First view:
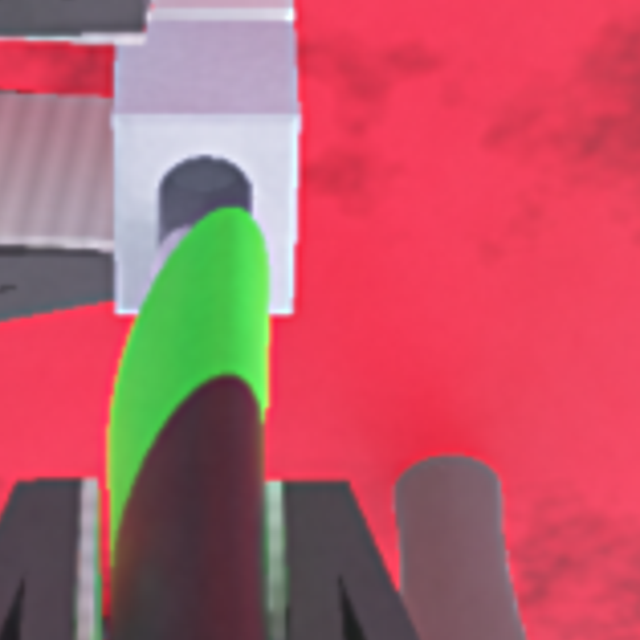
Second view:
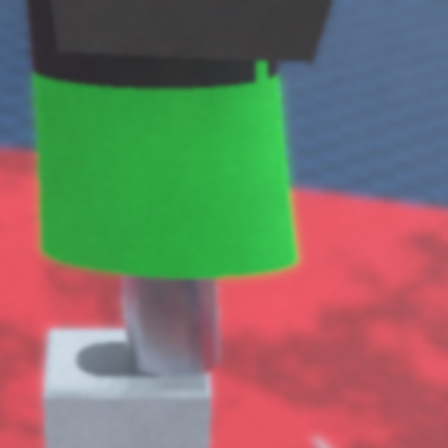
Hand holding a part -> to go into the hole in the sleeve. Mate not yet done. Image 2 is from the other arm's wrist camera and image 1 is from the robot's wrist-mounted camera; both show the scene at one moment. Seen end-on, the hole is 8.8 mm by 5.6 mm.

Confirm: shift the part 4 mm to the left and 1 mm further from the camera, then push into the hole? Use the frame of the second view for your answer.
Not yet. Swing the part's tail end 5 degrees to the right, pivoting on its tip. Twist it 15 degrees anticlockwise, as seen from its tail end. Then make that move, and push it straight in.
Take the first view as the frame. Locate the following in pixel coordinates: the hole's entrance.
[204, 220]
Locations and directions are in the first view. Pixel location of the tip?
[188, 281]
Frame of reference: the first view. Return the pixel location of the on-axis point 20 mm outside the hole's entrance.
[206, 429]
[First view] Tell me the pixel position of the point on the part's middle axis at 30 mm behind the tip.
[184, 579]
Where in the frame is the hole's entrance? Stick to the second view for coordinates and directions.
[127, 359]
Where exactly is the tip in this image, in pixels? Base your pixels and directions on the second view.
[174, 360]
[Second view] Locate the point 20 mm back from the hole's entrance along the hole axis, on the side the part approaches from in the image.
[127, 133]
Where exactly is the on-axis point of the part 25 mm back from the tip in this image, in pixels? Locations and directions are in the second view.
[152, 70]
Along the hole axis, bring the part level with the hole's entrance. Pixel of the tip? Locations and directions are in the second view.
[174, 365]
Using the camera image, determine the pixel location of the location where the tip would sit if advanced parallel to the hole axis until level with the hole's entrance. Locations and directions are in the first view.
[188, 276]
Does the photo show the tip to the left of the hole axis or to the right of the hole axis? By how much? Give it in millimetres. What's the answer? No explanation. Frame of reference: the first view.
Left, 1 mm
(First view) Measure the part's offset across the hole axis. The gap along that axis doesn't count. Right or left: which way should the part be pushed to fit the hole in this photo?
It should be pushed to the right.
